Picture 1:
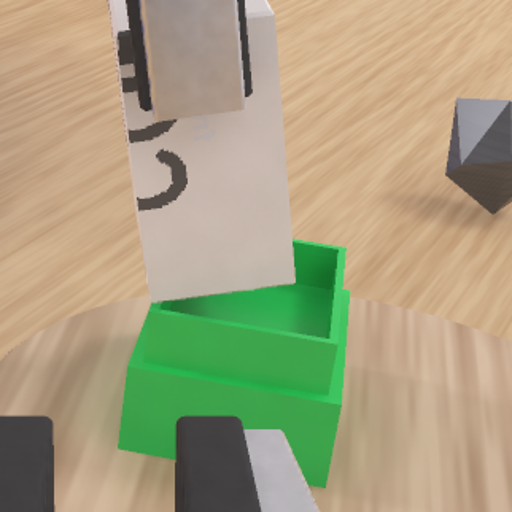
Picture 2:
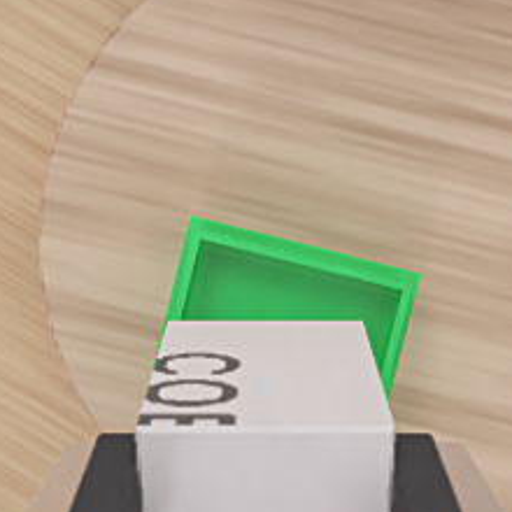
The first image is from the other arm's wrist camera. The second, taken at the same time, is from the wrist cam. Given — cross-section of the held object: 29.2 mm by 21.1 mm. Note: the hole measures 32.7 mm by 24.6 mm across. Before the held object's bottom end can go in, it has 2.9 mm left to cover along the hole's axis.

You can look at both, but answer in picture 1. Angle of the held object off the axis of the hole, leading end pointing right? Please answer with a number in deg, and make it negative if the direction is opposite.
12.5
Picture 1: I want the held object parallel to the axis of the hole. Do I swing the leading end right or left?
Left
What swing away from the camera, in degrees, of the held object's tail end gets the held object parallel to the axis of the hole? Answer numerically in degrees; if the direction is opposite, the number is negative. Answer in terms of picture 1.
4.3
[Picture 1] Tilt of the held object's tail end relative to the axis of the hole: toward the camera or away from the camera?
Toward
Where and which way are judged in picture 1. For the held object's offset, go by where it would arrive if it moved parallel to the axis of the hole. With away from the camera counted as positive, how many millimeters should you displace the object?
-1.2 mm
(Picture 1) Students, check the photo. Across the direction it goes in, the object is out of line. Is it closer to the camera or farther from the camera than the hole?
Farther
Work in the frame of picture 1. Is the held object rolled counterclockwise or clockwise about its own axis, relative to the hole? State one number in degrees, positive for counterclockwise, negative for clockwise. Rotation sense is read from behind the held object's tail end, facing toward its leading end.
13.9
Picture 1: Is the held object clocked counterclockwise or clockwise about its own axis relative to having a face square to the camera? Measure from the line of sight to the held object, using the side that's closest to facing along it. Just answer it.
Counterclockwise
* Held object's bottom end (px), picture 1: (211, 250)
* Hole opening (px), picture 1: (254, 277)
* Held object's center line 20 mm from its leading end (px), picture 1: (198, 130)
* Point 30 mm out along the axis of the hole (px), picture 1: (283, 91)
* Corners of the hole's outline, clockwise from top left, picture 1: (190, 224), (338, 249), (329, 339), (159, 309)
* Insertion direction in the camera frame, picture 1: [-0.10, 0.91, 0.40]
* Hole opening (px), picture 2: (282, 340)
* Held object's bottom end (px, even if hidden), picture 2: (265, 385)
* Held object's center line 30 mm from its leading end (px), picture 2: (265, 470)
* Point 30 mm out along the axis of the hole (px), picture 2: (278, 361)
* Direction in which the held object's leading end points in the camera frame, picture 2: [0.00, -0.28, 0.96]
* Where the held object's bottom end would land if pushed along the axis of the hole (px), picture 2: (265, 382)
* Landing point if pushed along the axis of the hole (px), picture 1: (209, 267)
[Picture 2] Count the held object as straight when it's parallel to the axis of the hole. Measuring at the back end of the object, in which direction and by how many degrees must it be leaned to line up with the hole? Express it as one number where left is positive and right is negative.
+1.7°
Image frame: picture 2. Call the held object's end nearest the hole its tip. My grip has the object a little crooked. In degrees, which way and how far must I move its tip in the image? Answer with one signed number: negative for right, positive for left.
-1.7°
